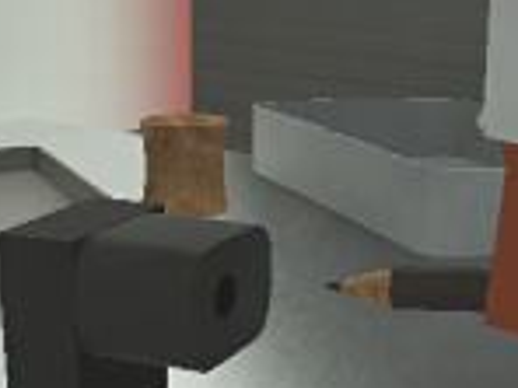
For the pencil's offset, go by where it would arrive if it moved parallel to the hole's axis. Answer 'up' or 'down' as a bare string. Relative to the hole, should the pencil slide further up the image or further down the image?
down
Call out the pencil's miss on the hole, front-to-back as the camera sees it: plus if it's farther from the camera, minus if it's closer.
-3.5 mm
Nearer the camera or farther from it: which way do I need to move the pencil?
Farther from it.
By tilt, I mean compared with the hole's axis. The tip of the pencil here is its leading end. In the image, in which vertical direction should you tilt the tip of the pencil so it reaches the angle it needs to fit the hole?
Up
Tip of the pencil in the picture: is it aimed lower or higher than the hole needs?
lower
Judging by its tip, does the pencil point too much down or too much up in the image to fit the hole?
down
